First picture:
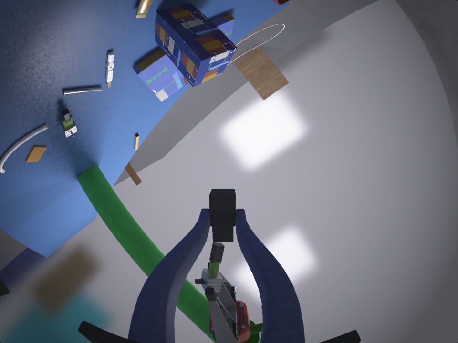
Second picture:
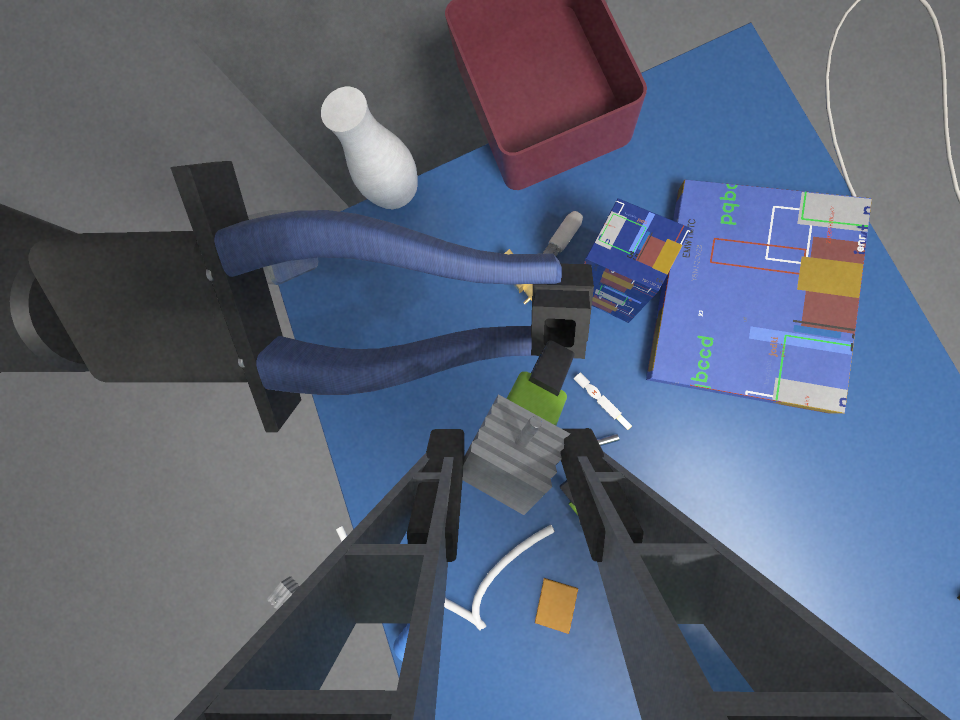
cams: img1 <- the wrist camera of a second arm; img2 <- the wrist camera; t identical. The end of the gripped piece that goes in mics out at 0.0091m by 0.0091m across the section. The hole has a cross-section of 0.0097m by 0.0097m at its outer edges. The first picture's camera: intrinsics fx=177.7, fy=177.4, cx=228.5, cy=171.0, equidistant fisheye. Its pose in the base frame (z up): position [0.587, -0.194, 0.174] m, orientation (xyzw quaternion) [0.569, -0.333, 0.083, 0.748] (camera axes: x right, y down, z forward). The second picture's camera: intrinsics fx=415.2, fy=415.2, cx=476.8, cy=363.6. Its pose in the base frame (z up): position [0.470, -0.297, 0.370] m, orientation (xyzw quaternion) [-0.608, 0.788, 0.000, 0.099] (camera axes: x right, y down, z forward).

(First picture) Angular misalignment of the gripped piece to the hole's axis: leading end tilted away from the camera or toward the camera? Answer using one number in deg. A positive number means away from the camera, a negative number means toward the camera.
+13
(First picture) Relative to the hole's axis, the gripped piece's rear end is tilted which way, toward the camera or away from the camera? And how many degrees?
13° toward
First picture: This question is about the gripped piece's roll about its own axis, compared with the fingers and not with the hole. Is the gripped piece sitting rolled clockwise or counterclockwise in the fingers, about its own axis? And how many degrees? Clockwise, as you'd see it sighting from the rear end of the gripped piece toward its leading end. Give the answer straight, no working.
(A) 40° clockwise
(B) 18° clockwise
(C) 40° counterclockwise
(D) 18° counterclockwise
B
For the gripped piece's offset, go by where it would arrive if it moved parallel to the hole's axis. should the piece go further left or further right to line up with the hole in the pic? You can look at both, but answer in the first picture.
further right
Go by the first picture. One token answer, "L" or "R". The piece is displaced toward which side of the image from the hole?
L
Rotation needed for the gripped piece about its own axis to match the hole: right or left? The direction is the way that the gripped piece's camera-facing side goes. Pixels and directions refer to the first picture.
Left
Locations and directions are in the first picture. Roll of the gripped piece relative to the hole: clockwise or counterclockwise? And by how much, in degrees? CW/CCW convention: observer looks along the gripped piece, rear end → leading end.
23° clockwise
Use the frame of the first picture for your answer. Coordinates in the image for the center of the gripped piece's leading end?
x=218, y=244
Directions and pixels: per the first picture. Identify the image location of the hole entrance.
x=223, y=237
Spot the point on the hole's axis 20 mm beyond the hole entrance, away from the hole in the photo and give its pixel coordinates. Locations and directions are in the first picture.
x=223, y=255
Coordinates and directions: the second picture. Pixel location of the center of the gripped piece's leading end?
x=556, y=355
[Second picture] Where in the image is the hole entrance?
x=559, y=333
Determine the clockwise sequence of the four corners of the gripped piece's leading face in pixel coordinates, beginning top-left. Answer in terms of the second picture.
x=549, y=339, x=575, y=352, x=563, y=370, x=539, y=357
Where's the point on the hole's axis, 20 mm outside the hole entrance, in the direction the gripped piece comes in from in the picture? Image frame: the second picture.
x=557, y=364
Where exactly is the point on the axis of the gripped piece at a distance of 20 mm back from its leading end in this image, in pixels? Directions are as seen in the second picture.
x=536, y=399
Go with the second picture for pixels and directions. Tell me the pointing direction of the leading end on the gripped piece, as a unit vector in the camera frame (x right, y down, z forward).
[0.40, -0.62, 0.67]
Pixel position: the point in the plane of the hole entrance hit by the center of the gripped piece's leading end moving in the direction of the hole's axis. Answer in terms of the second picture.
x=557, y=345
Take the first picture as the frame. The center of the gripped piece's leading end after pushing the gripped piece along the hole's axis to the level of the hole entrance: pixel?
x=218, y=237
